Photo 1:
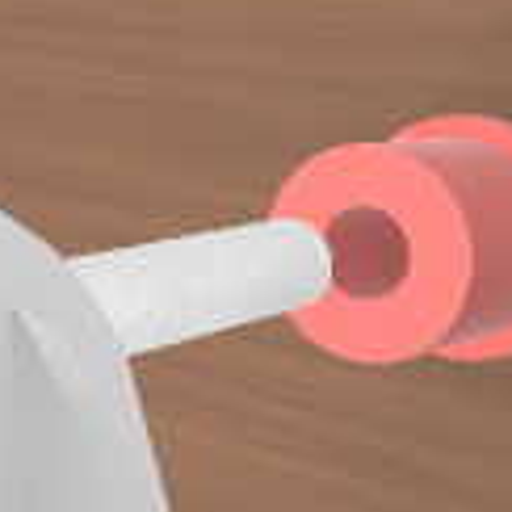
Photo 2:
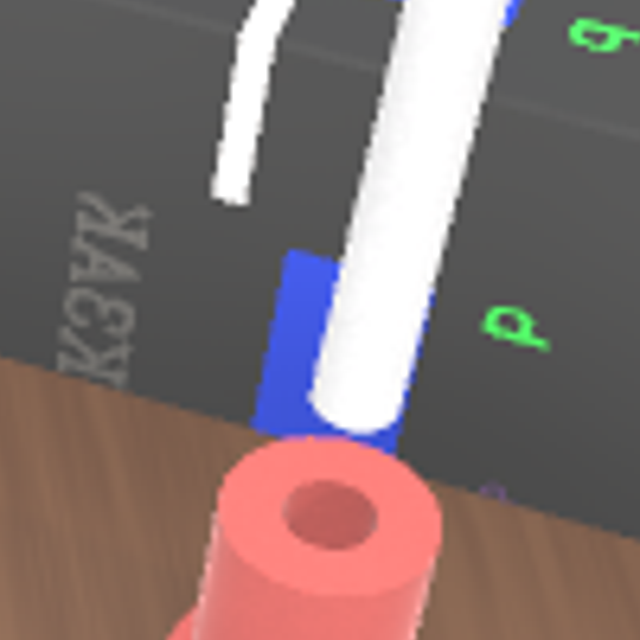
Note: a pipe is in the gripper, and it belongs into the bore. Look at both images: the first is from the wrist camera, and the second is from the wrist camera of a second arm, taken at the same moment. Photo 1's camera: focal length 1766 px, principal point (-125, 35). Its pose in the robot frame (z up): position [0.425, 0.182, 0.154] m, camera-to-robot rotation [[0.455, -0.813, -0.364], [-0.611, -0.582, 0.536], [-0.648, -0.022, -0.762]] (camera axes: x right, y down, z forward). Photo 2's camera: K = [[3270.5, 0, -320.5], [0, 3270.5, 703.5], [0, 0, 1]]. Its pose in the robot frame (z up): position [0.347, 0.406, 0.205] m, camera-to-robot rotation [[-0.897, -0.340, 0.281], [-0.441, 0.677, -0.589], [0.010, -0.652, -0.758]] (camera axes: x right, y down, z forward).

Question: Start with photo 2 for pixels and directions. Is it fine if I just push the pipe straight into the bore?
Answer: Yes. It's lined up and straight, so slide it straight in.
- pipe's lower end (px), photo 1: (289, 262)
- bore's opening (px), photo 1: (364, 253)
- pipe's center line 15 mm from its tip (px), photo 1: (190, 286)
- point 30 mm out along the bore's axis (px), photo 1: (167, 285)
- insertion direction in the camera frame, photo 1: [0.65, 0.02, 0.76]
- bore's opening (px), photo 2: (330, 514)
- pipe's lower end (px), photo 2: (355, 401)
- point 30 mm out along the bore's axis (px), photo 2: (398, 220)
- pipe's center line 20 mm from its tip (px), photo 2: (408, 191)
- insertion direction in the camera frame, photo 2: [-0.01, 0.65, 0.76]
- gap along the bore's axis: 0.012 m
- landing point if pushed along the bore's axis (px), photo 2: (328, 516)
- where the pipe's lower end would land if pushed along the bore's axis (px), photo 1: (363, 251)
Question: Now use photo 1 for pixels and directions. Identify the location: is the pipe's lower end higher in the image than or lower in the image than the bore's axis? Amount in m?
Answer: 0.000 m
